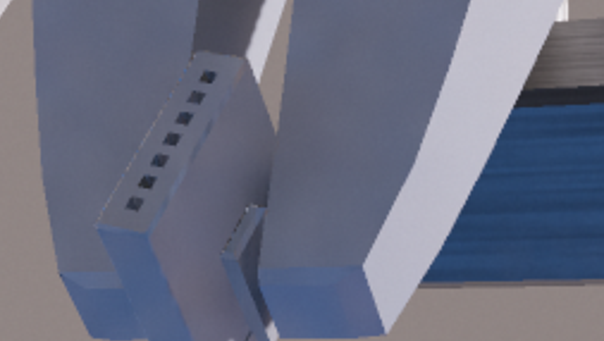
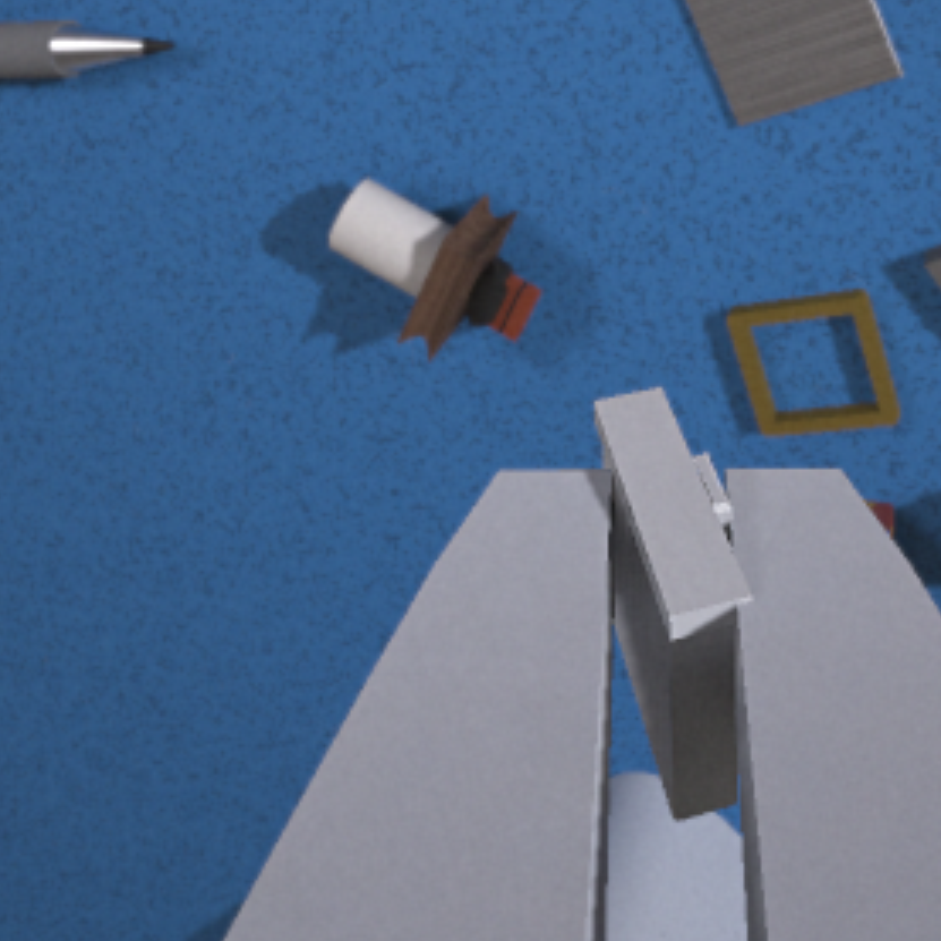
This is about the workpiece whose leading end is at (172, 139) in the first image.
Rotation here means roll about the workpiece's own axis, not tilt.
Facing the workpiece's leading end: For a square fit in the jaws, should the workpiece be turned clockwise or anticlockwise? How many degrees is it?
16° anticlockwise
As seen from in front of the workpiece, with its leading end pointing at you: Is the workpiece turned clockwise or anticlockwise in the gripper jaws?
Clockwise
